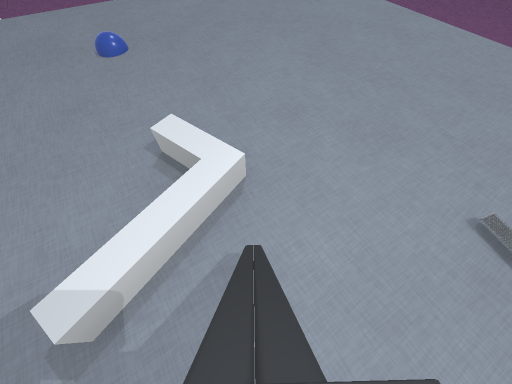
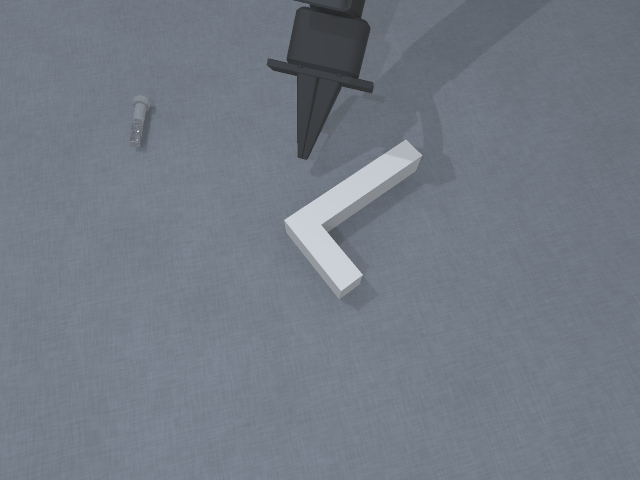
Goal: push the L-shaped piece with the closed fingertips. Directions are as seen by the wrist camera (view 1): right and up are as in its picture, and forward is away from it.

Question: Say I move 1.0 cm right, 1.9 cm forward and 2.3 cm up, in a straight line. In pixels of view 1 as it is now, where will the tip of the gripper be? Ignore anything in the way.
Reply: (268, 204)

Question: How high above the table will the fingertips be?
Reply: 1.6 cm

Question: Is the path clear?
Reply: Yes

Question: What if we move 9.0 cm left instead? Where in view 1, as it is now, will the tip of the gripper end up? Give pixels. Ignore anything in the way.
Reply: (95, 247)

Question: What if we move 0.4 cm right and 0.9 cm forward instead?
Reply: (259, 242)

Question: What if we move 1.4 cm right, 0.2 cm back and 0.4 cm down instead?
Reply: (278, 256)
